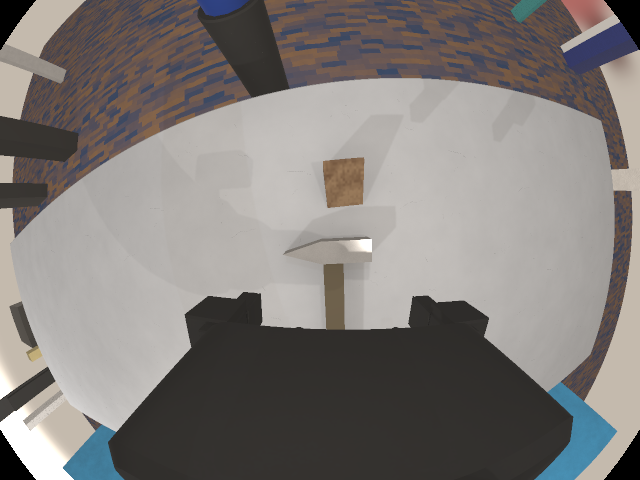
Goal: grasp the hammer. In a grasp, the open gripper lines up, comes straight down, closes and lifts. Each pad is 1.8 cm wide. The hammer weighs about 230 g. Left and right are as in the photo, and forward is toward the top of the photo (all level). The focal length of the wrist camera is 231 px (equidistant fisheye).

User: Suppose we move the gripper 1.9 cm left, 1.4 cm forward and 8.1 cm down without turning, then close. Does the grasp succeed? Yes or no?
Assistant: No

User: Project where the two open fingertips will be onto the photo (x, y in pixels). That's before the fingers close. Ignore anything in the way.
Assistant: (263, 257) and (360, 260)

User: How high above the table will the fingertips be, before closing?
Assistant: 1.8 cm
